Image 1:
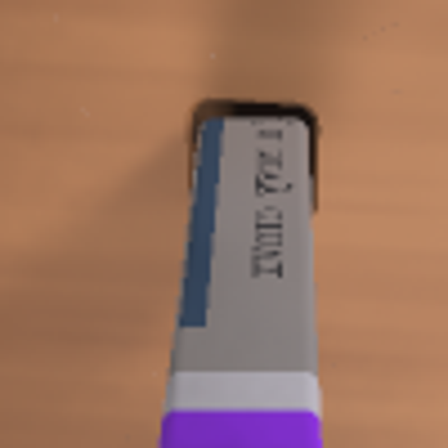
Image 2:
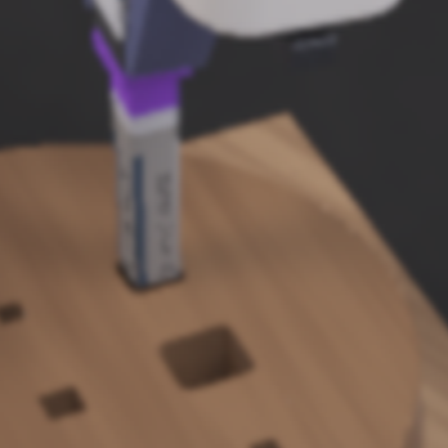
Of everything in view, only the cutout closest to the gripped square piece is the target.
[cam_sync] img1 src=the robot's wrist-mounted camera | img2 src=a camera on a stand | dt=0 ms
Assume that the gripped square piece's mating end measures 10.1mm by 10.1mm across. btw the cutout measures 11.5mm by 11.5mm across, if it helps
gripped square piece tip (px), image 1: (253, 170)
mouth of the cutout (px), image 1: (252, 163)
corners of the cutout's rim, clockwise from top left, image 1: (190, 101), (313, 108), (312, 221), (195, 214)
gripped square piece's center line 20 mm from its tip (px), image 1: (249, 272)
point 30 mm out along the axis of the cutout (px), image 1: (195, 325)
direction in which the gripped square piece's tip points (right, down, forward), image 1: [0.01, -0.59, 0.81]
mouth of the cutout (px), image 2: (149, 270)
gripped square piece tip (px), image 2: (150, 264)
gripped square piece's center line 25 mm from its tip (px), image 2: (147, 178)
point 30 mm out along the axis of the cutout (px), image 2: (138, 155)
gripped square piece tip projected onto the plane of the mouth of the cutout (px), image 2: (150, 271)
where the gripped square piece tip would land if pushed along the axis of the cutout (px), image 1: (256, 162)

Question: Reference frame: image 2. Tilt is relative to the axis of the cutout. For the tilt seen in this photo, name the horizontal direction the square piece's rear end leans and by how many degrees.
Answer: Right, 3°

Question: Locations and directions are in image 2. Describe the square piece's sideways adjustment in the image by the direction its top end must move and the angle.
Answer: Left, 3°

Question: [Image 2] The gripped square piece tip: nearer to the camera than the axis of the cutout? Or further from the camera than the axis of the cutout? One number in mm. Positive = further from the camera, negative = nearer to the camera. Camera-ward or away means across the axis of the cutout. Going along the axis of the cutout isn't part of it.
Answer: -0.3

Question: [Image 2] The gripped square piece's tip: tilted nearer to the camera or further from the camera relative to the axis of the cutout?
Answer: further

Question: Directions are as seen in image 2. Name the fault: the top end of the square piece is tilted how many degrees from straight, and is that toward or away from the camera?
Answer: 7 degrees toward the camera
